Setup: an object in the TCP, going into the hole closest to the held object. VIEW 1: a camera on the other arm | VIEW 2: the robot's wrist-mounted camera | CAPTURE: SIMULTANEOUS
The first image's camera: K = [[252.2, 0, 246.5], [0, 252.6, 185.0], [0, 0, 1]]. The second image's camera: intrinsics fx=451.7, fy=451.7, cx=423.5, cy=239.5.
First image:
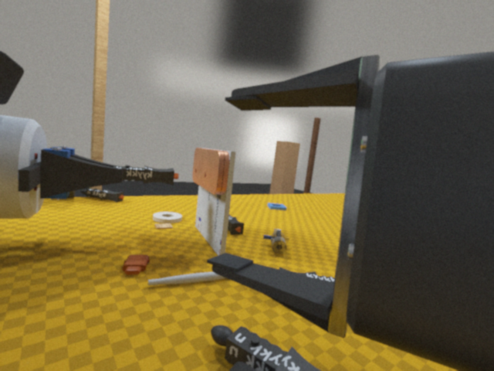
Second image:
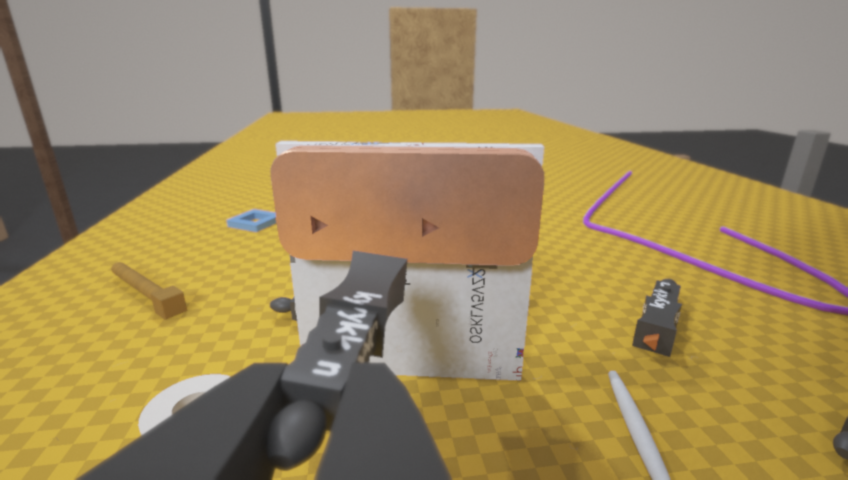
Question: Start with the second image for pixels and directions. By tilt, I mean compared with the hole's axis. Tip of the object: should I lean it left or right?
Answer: Left.
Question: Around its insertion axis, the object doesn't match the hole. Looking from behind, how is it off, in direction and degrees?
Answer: Clockwise by 6°
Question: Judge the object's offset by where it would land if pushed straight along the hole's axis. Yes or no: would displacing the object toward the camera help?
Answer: Yes
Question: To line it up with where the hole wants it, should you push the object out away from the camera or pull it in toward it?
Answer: Pull in
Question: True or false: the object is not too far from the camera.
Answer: False
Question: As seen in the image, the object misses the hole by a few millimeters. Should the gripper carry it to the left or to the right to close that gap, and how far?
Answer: To the right, 12 mm
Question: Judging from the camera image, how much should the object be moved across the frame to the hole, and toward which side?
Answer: 12 mm toward the right
